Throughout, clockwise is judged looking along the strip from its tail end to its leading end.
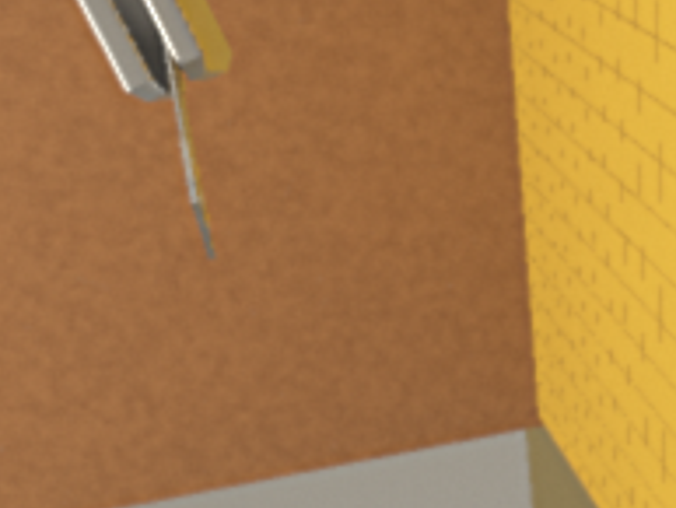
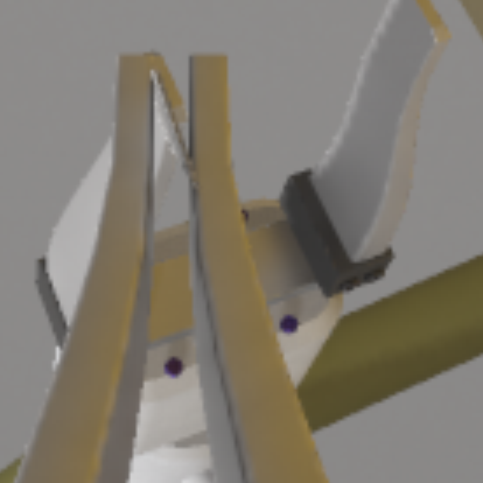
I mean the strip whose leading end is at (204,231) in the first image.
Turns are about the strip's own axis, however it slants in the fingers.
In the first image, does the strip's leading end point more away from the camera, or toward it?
Toward
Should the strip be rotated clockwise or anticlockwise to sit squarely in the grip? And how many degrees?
20° clockwise
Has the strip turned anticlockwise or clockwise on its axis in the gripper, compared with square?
Anticlockwise
